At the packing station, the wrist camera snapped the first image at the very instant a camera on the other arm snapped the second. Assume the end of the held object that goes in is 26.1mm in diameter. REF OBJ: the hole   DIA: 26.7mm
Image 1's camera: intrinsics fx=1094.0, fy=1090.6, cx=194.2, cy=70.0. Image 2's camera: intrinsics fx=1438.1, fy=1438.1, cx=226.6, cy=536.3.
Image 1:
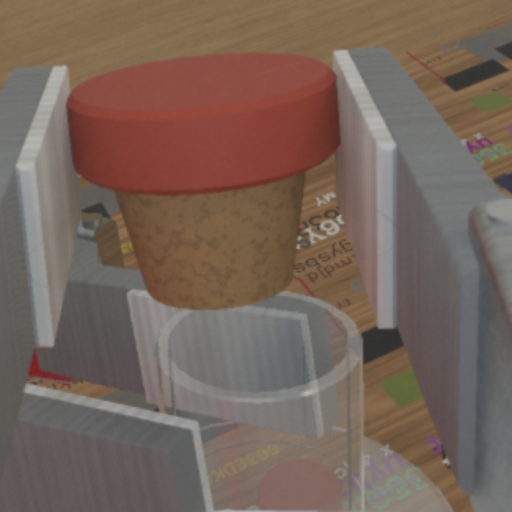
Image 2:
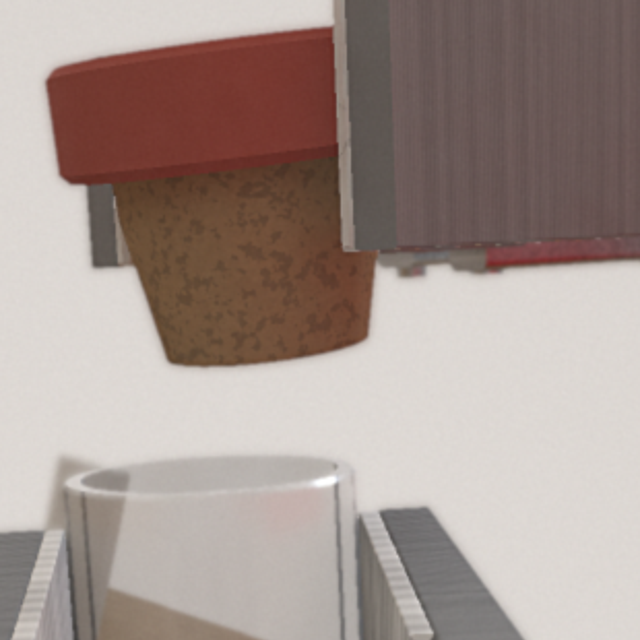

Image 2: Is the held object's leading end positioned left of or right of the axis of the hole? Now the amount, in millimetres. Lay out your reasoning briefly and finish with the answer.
Leading end at [267, 347], hole at [209, 472]
Gap along the axis ≈ 12.6 mm
Pushed straight in, it lands at [273, 471]
Its miss has a component of 64.6 px right
Scale that way ≈ 9.7 px/mm
Offset = 64.6 / 9.7 = 6.7 mm
=> right, 6.7 mm
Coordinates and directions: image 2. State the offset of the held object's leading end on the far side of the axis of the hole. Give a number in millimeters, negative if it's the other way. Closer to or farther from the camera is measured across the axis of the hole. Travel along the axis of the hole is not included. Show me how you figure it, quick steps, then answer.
Image 2: leading end at [267, 347], hole at [209, 472]
Image 1: leading end at [219, 279], hole at [257, 339]
Let g be the gap along the axis, d the offset away from image 2's camera, and s the offset to the right in image 2
s ≈ 6.7 mm
In image 2 it looks 12.2 mm out along the axis: 0.99 g + 0.14 d = 12.2
In image 1 it looks -5.0 mm across the axis (right is positive): 0.84 d - 0.54 s = -5.0
Solving: g = 12.6 mm, d = -1.6 mm
=> -1.6
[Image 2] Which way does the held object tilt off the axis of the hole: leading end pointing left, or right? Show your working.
Leading end at [267, 347]
20 mm back along its center line: [243, 143]
If it were straight, that would be at [256, 143]
The difference has a component of 13.3 px left
At about 10.23 px/mm, that's 13.3 / 10.23 = 1.3 mm
Its tail end leans asin(1.3 / 20) = 4° that way, so its leading end points right
=> right
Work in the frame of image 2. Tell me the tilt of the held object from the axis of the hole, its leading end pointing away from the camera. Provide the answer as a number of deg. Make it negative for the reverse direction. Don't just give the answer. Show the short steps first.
If it were straight, the held object would be seen about 87° from end-on
It's seen about 81° from end-on
Its tail end leans 87 - 81 = 6° toward the camera, so its leading end points away from the camera
=> 6
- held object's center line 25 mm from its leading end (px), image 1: [202, 106]
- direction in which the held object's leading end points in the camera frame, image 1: [0.10, 0.98, 0.19]
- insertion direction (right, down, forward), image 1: [0.06, 0.95, 0.30]
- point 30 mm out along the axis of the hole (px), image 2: [191, 175]
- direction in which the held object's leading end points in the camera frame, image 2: [0.12, 0.95, 0.27]
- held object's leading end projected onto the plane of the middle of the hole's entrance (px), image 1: [224, 358]
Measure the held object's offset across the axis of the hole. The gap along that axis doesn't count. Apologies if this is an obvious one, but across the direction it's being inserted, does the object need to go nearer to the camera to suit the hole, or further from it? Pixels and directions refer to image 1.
further
